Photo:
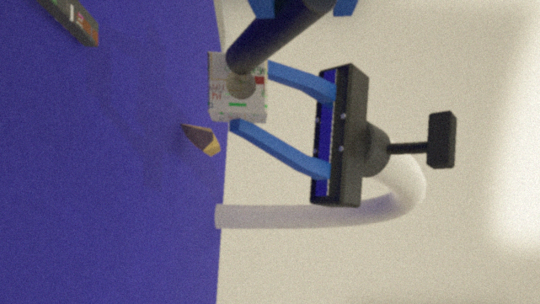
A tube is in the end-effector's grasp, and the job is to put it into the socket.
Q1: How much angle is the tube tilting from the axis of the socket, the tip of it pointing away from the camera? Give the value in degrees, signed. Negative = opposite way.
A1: +5

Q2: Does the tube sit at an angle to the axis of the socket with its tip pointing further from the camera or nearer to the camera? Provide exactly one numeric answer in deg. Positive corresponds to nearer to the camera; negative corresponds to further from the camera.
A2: -5

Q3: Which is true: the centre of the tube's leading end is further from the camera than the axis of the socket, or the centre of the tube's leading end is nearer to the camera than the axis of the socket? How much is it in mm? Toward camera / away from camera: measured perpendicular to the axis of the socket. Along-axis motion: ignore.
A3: Further, 12.6 mm

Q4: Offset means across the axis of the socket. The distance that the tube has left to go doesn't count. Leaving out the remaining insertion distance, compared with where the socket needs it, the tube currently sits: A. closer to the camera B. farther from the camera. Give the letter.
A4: B

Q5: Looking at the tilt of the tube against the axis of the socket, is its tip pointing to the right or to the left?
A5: Left

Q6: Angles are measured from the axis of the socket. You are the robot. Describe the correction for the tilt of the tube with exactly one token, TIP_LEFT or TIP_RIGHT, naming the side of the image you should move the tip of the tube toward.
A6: TIP_RIGHT

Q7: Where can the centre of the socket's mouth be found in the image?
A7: [240, 84]

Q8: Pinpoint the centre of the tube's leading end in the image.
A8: [239, 59]

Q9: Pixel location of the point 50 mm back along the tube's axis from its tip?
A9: [266, 34]

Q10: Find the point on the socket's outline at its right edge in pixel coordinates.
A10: [255, 83]

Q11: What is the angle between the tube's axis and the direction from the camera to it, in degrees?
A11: 24°

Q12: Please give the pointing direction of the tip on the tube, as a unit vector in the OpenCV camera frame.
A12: [-0.48, -0.11, 0.87]

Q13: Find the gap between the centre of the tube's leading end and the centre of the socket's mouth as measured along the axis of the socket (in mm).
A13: 12.6 mm

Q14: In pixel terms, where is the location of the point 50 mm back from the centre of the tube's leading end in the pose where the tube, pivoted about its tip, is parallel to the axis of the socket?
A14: [236, 25]

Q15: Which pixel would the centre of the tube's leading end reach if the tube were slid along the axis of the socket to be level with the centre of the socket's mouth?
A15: [240, 66]
